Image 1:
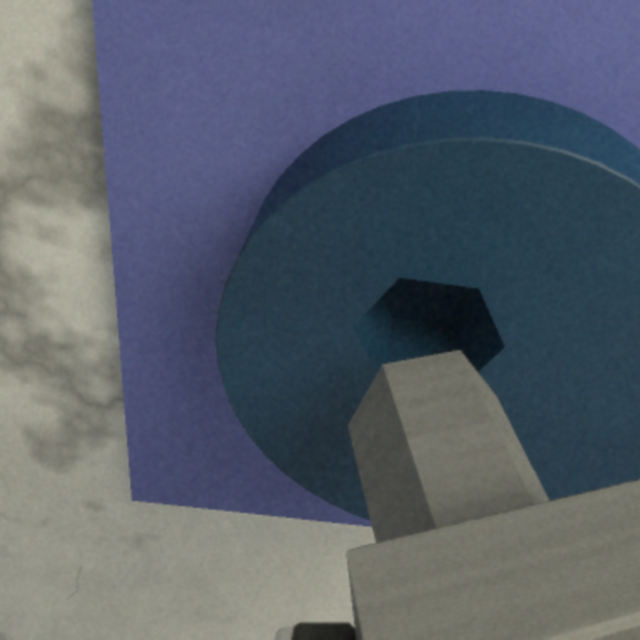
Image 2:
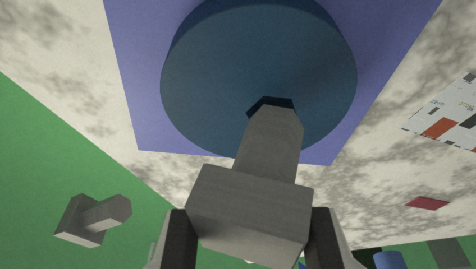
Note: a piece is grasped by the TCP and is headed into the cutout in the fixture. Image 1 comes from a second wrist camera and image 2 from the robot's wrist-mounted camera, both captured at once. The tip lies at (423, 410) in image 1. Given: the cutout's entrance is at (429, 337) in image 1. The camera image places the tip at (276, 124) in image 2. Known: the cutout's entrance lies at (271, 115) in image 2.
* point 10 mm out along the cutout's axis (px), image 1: (427, 370)
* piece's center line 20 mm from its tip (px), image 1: (452, 486)
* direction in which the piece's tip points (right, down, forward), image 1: [-0.29, -0.46, 0.84]
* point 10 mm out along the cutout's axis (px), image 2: (273, 127)
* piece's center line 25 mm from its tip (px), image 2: (265, 162)
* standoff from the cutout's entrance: 14 mm
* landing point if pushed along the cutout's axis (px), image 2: (273, 106)
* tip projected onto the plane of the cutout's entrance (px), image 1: (426, 362)
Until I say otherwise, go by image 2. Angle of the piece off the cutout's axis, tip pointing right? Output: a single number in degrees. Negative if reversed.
17
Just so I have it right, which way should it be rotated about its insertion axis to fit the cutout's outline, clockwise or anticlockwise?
Clockwise
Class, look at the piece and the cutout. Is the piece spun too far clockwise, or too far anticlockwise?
anticlockwise
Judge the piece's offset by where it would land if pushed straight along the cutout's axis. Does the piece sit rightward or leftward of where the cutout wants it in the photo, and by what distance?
Rightward, 2 mm
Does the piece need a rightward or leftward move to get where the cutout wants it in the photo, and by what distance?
Leftward, 2 mm
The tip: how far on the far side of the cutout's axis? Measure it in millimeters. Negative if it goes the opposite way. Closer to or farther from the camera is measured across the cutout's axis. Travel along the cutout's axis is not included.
-6
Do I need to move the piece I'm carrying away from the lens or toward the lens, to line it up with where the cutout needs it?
I need to move it away from the lens.
